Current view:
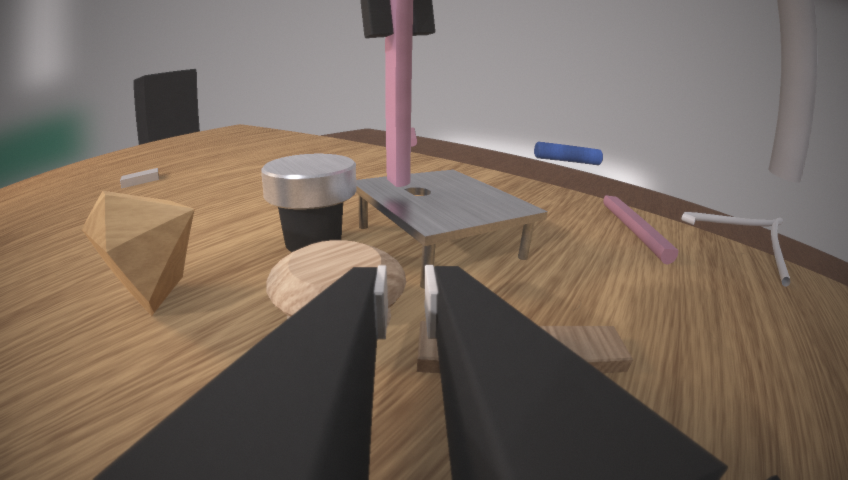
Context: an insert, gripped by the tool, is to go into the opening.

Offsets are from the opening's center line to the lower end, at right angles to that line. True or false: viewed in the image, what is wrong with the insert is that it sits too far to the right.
False

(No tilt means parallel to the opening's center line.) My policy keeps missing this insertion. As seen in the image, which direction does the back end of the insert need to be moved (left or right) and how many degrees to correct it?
Right, 1.9 degrees

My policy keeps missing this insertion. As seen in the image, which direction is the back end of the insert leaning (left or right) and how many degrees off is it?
Left, 1.9 degrees

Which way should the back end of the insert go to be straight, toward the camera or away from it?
Away from the camera, by 9.2°.

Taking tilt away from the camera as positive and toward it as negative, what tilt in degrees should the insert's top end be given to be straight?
+9.2°

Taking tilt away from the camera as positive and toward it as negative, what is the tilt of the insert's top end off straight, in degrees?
-9.2°
